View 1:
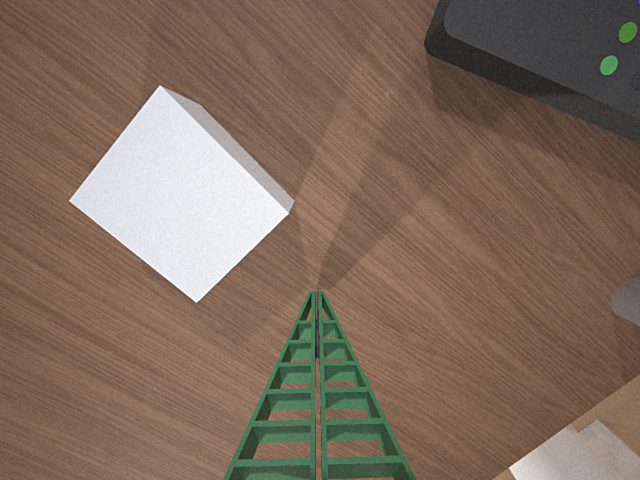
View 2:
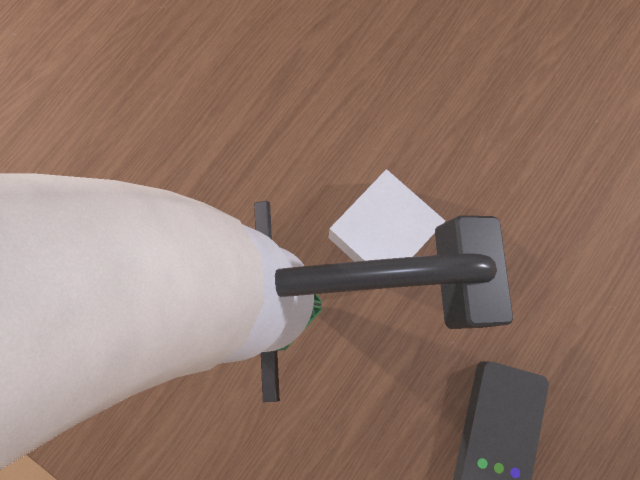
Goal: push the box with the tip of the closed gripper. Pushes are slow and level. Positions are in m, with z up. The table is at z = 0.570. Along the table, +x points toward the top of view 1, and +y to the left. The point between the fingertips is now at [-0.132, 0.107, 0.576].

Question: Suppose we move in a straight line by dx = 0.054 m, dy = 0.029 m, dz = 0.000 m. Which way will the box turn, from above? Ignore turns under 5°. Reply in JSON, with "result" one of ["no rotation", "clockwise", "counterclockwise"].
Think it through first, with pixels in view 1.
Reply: The push goes from [316, 297] to [259, 204].
In view 1, it goes mostly up.
The center of mass is at [198, 200]. Projected to the push's height, it's at [208, 197].
The push's line passes right of the center of mass.
Pushing up, right of the center of mass, turns it counterclockwise.
Answer: {"result": "counterclockwise"}

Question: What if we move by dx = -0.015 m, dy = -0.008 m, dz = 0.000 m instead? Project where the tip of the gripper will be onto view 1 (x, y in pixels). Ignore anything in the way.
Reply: [329, 320]
